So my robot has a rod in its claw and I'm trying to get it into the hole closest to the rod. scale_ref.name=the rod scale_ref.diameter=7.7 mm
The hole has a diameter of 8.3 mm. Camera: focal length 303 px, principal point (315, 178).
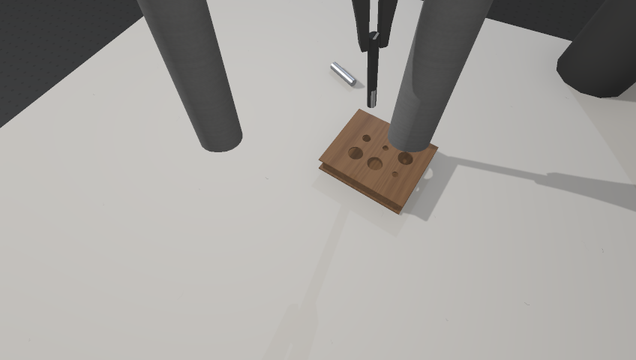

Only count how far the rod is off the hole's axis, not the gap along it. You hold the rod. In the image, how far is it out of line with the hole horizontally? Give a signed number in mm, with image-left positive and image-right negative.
+1.8 mm

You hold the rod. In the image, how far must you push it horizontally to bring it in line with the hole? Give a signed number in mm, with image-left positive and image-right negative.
-1.8 mm

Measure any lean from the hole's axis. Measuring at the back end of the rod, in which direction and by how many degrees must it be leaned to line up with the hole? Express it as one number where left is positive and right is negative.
-6.3°

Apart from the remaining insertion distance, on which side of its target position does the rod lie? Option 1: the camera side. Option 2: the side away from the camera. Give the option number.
2

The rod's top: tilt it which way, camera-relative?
Away from the camera.

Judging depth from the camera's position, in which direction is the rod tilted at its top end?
Toward the camera's position

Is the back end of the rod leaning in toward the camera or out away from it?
toward
